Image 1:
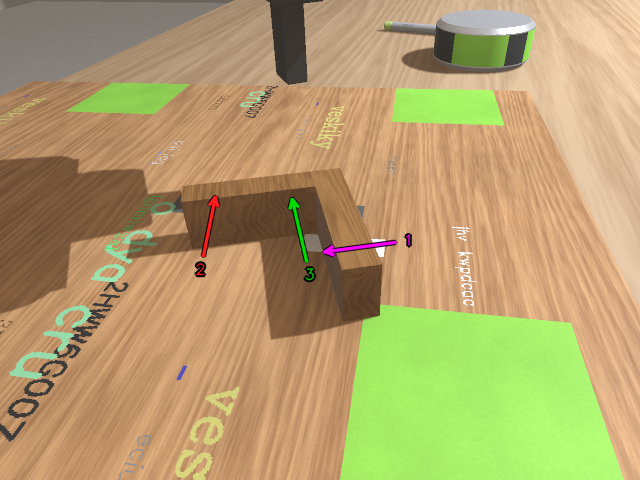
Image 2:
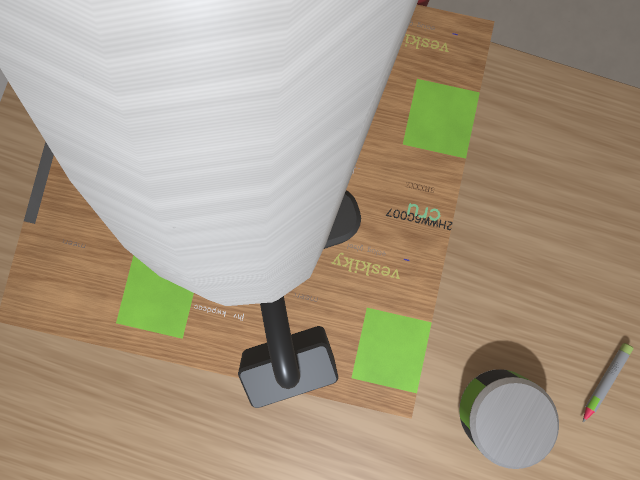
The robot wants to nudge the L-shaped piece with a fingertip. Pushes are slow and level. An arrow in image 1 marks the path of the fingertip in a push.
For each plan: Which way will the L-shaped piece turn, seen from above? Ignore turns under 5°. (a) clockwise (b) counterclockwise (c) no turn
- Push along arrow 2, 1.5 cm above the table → a
